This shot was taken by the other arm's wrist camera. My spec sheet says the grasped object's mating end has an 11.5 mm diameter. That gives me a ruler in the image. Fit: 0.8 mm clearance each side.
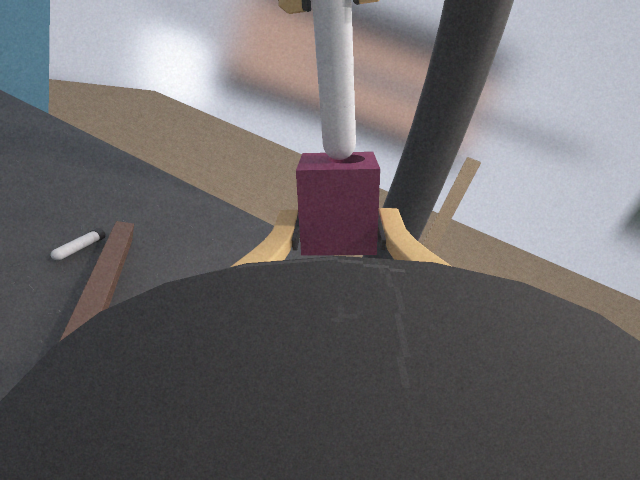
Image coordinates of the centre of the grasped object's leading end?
(340, 159)

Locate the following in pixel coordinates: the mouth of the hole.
(346, 158)

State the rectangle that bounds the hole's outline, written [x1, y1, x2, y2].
[328, 154, 364, 163]

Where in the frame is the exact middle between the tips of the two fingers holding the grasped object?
(331, 7)

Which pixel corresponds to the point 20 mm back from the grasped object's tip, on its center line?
(336, 98)

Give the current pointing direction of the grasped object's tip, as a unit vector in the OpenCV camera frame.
[0.08, 0.91, 0.41]

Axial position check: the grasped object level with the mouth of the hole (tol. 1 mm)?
Yes

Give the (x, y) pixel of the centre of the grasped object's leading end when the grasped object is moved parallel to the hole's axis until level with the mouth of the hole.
(340, 159)

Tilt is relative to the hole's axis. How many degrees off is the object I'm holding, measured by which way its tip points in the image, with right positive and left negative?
3°

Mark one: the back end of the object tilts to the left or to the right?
left

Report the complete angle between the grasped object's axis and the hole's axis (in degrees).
3
